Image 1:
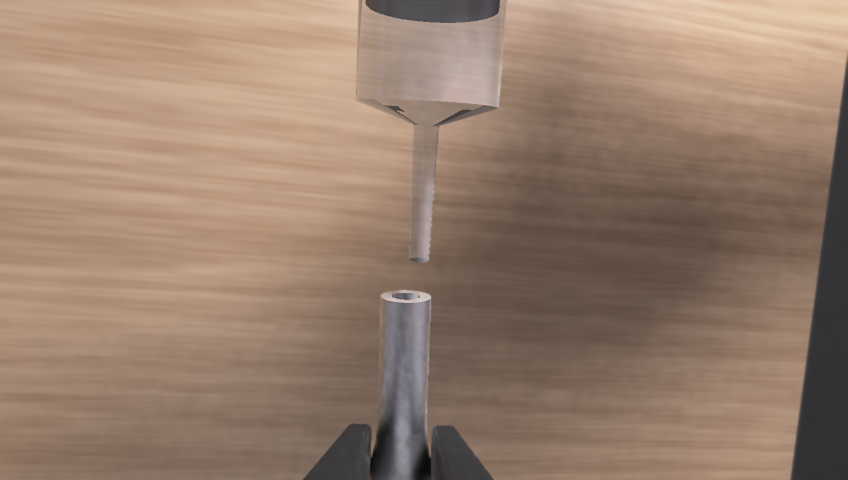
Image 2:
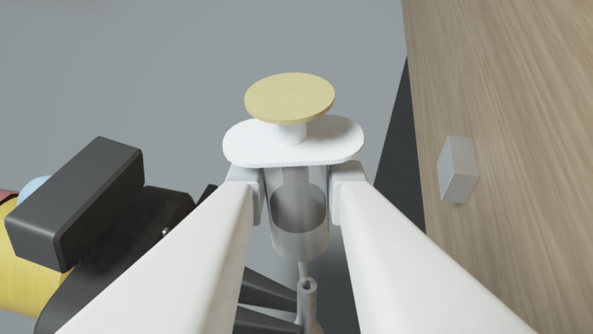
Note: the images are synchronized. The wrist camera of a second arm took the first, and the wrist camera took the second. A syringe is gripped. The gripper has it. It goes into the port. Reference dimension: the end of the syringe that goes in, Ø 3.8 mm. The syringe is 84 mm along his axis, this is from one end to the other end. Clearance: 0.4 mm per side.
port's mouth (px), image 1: (405, 296)
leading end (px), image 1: (419, 260)
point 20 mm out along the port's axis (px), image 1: (409, 170)
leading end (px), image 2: (304, 278)
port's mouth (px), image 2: (307, 285)
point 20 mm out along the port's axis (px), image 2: (307, 252)
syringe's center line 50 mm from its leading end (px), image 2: (296, 185)
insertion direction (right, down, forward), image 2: [0.00, 0.77, 0.64]
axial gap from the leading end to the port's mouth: 6 mm
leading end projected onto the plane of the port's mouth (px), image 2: (303, 288)
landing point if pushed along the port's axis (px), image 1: (417, 297)

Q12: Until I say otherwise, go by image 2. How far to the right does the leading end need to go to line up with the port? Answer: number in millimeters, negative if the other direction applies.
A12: +1

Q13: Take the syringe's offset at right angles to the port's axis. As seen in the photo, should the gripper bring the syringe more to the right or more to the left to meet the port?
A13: It should bring it more to the right.

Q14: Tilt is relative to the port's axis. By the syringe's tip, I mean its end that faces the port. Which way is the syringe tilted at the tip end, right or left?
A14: Right

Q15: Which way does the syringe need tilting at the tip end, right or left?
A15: Left

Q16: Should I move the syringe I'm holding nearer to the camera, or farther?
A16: I should move it farther.

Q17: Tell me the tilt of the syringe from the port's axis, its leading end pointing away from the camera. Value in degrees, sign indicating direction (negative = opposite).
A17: 0

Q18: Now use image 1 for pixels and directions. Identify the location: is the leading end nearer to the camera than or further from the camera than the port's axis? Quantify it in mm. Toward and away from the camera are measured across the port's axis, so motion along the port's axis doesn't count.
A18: nearer, 1 mm

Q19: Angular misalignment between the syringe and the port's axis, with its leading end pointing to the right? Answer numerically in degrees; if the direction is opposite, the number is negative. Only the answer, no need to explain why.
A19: -1

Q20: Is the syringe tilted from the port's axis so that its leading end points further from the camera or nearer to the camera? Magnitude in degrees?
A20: further, 3°

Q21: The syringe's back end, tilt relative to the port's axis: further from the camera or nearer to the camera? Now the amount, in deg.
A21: nearer, 3°
